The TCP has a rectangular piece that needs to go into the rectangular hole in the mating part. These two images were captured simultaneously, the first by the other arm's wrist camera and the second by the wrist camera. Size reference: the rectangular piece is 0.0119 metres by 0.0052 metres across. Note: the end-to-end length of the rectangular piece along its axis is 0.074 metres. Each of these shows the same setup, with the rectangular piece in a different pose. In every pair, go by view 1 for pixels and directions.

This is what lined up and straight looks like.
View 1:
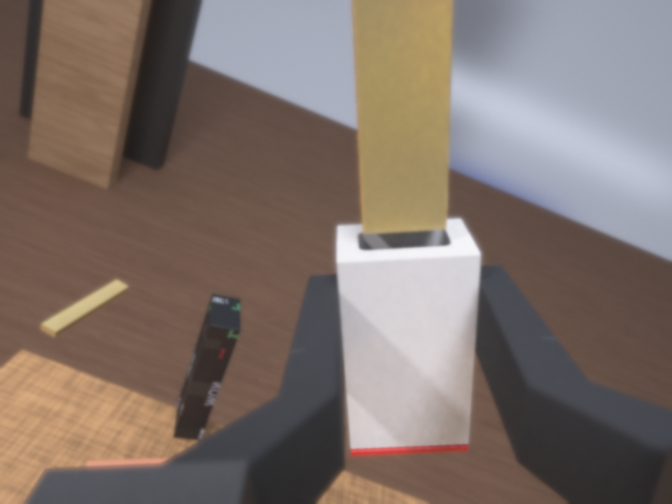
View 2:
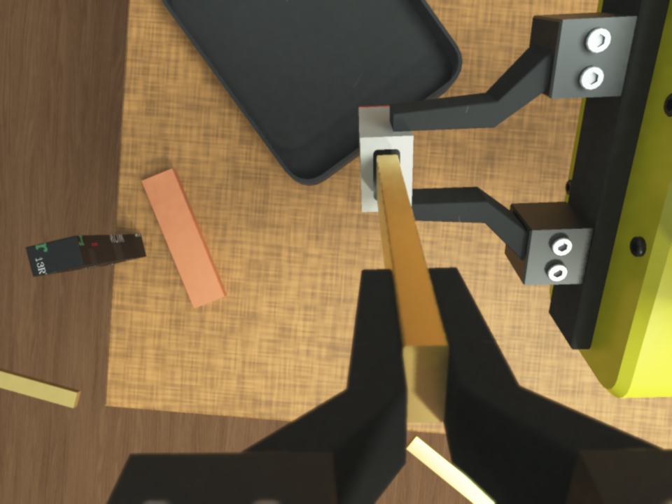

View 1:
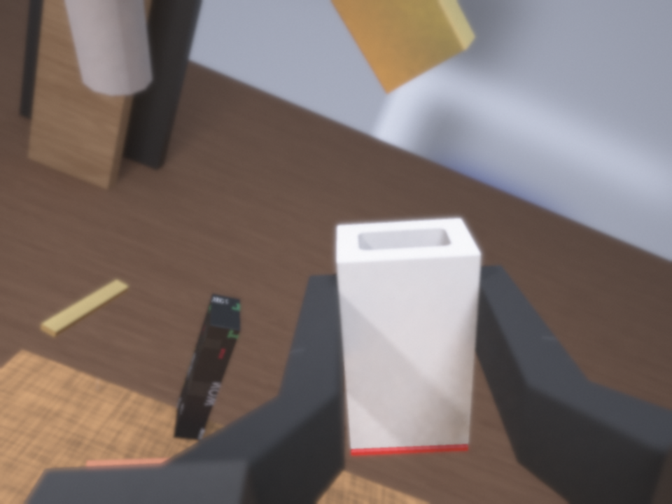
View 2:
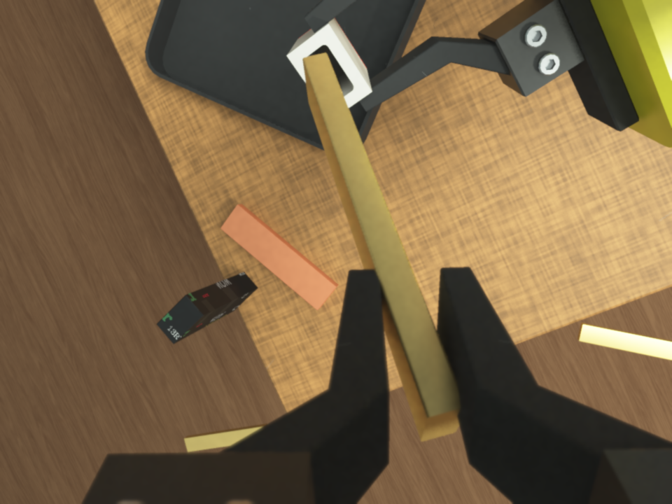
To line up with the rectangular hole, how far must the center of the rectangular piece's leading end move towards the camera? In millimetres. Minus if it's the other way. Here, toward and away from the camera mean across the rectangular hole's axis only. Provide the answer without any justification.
0.5
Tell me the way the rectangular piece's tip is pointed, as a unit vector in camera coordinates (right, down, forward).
[0.55, 0.77, 0.32]

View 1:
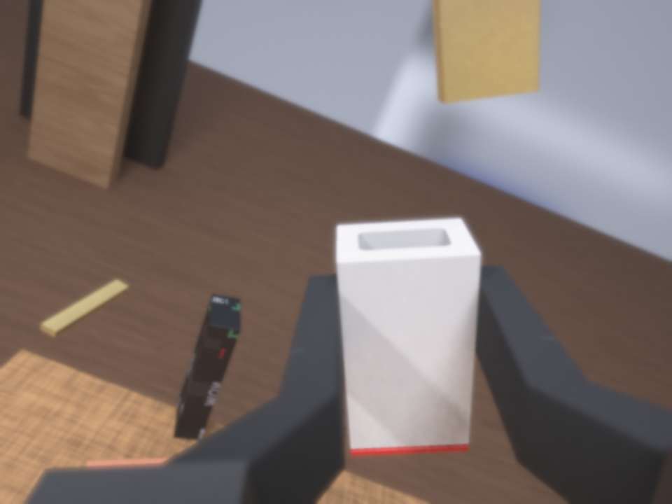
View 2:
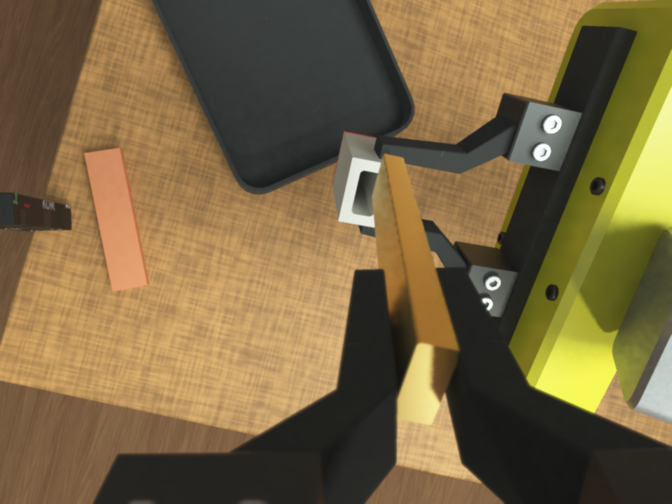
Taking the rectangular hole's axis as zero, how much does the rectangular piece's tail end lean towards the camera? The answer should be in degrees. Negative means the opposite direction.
-3
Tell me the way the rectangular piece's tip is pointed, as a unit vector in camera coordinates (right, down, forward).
[0.13, 0.92, 0.37]
